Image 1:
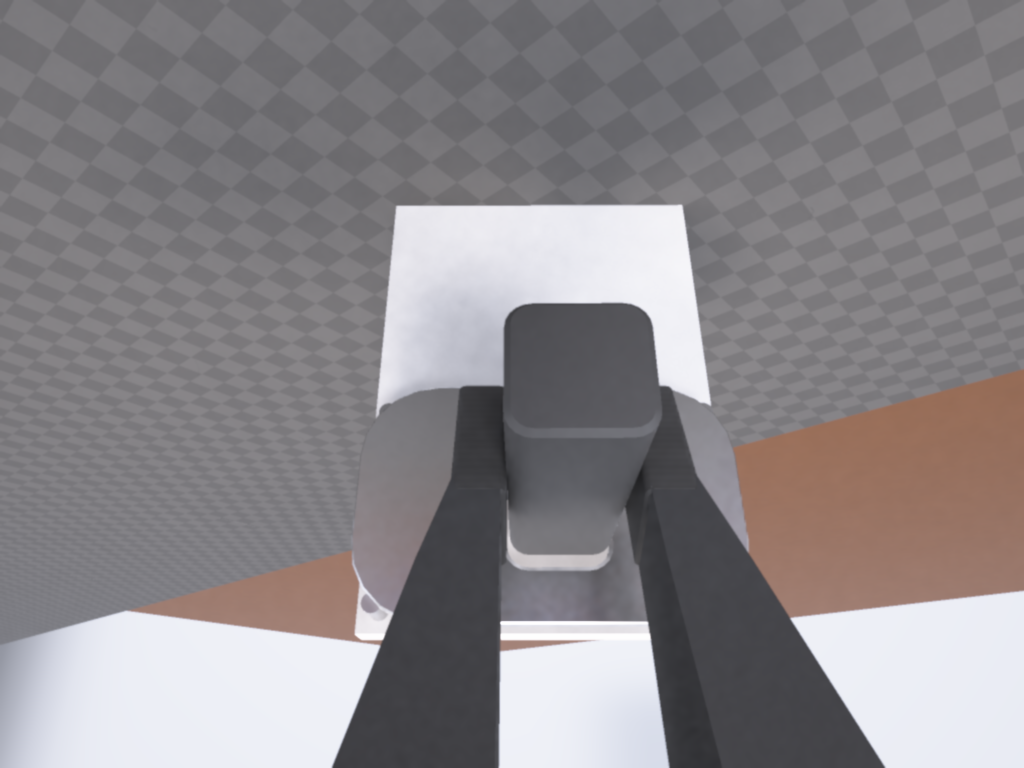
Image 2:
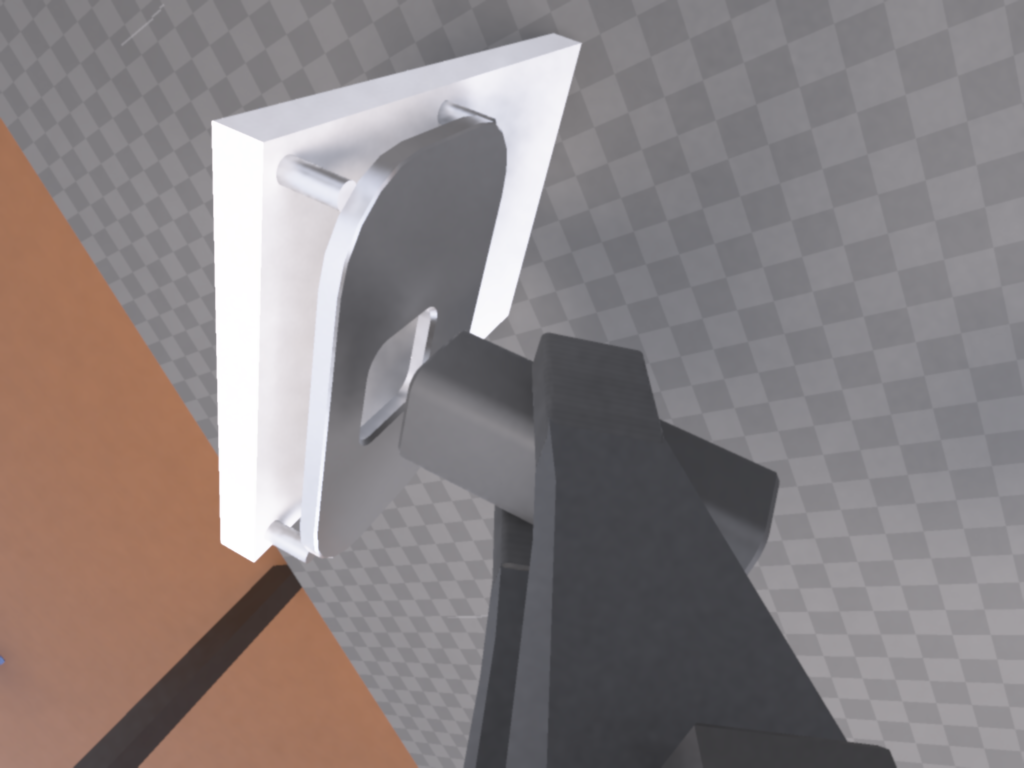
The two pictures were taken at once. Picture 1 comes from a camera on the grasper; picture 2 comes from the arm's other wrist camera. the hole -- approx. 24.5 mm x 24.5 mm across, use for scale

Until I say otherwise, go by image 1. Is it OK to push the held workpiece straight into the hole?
Yes. It's lined up and straight, so push it straight in.
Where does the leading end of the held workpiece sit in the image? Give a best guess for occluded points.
[559, 506]
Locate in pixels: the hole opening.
[557, 515]
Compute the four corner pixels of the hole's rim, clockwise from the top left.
[507, 468], [604, 468], [610, 566], [507, 566]
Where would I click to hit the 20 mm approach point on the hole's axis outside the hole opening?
[562, 488]
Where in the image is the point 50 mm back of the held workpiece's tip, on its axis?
[572, 417]
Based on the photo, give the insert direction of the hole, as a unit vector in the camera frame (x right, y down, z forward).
[0.00, 0.46, 0.89]
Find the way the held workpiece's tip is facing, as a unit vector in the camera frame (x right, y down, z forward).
[0.01, 0.46, 0.89]
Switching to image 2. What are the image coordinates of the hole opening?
[399, 376]
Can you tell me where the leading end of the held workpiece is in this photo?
[430, 391]
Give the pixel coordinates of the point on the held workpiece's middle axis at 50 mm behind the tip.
[655, 500]
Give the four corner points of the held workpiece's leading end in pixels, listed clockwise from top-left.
[410, 375], [463, 327], [446, 404], [396, 456]
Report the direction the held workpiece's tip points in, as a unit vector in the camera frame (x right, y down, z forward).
[-0.89, -0.41, 0.21]
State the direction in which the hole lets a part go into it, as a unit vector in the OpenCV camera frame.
[-0.88, -0.42, 0.21]
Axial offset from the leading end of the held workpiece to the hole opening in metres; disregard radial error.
0.0075 m
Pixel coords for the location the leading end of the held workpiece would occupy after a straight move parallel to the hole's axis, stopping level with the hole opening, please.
[399, 376]
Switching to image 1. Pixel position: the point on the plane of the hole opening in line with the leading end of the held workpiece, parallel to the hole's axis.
[557, 516]
